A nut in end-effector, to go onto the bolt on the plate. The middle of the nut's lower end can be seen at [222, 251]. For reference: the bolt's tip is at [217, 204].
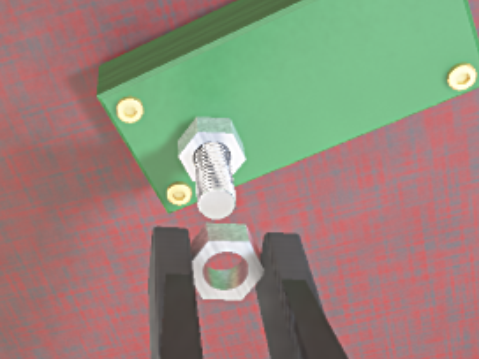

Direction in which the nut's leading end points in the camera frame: [-0.02, -0.54, 0.84]
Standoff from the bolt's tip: 15.2 mm
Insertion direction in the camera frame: [0.00, -0.64, 0.77]
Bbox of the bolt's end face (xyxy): [198, 189, 235, 219]
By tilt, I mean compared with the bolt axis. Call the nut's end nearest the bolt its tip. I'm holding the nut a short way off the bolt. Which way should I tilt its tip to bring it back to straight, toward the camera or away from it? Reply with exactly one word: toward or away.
toward
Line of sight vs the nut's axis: 32°
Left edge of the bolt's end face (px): [198, 206]
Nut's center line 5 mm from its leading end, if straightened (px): [224, 268]
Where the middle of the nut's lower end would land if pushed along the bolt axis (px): [217, 205]
